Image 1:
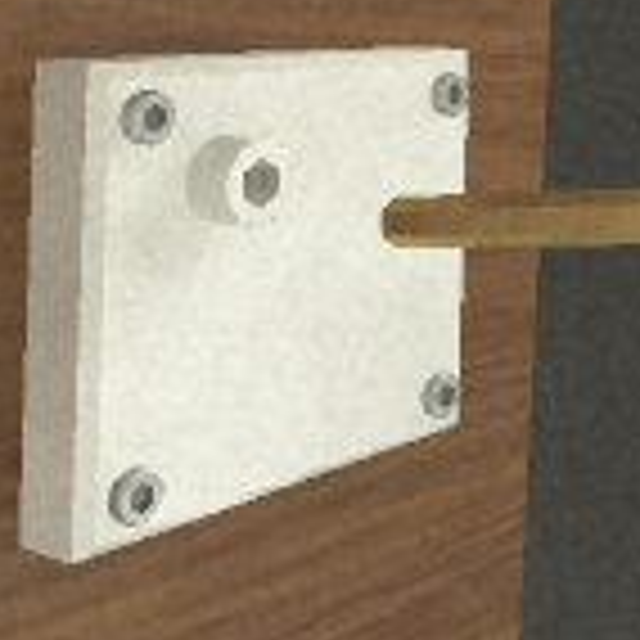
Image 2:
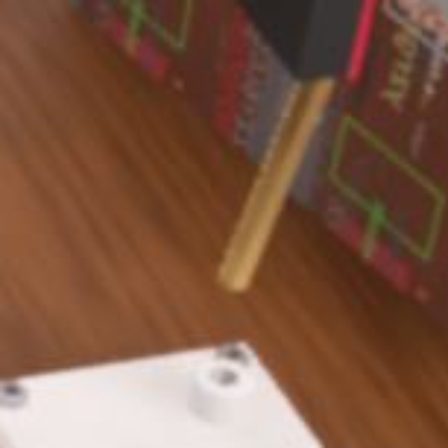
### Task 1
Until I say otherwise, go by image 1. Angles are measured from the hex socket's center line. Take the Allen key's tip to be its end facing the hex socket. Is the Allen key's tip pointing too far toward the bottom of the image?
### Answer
Yes
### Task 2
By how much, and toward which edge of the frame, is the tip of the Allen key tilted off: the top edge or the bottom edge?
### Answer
7° toward the bottom edge
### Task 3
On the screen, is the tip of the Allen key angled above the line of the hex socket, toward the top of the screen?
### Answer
No
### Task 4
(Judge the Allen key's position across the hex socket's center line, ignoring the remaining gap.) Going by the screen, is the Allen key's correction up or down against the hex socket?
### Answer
The correction is up on the screen.
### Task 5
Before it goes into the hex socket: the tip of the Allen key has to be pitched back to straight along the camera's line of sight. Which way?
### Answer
Away from the lens
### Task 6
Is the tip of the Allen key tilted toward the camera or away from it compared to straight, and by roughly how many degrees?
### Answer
Toward the camera, 5°
